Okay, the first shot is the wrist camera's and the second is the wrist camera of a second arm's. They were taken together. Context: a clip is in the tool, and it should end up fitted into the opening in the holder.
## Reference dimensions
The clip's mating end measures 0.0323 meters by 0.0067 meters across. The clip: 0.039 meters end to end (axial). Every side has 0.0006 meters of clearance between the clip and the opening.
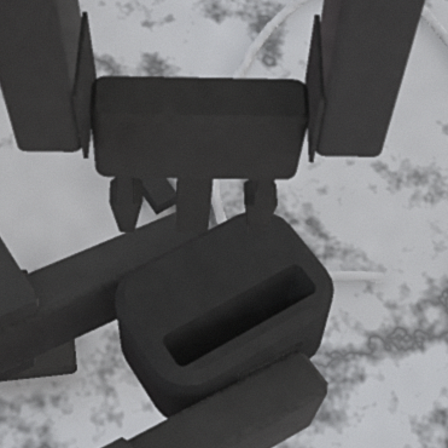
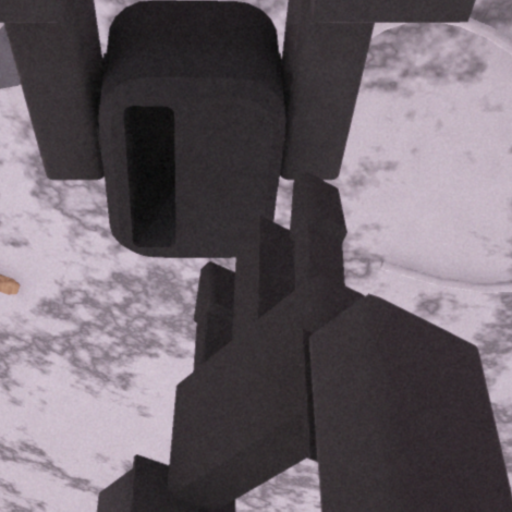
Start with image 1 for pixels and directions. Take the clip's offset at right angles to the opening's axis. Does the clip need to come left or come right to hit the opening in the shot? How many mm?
Right, 11 mm

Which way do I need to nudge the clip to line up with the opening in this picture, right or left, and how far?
Right, 11 mm

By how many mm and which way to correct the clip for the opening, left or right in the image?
11 mm right

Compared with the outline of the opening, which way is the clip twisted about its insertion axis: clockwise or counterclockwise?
It's twisted clockwise.

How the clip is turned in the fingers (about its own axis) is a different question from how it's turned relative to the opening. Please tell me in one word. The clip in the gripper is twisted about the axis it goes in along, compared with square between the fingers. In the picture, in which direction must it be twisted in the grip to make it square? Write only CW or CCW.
CW

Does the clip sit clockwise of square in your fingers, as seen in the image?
No

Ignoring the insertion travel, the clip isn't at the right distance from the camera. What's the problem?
It's too far from the camera.

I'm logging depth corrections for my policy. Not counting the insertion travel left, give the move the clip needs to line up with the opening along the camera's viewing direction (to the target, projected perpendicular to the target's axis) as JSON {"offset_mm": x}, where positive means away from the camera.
{"offset_mm": -15}

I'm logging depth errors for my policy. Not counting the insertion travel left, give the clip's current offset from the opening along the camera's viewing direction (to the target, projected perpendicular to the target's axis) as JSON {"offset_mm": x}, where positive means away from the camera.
{"offset_mm": 15}

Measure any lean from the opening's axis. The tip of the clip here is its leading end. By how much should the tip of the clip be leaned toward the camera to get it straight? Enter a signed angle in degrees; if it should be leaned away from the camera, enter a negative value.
3°

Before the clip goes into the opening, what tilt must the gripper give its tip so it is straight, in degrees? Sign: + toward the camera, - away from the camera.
+3°

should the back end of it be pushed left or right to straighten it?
left

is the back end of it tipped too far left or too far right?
right

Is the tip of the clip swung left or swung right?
It's swung left.
